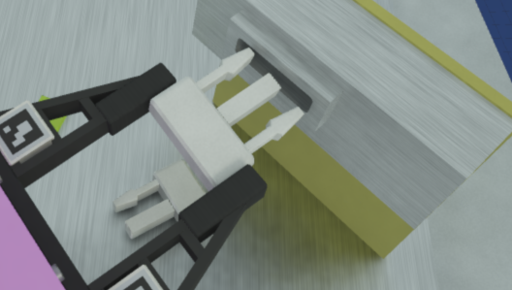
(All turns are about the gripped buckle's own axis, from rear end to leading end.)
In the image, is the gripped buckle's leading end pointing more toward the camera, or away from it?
Away
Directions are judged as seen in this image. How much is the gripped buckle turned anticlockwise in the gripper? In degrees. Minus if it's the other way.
-10
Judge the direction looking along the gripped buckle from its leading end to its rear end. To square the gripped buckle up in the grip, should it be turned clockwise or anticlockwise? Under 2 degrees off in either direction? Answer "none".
Clockwise
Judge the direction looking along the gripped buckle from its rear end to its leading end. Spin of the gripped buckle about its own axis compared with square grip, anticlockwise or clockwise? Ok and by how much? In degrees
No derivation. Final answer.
Clockwise, 10 degrees
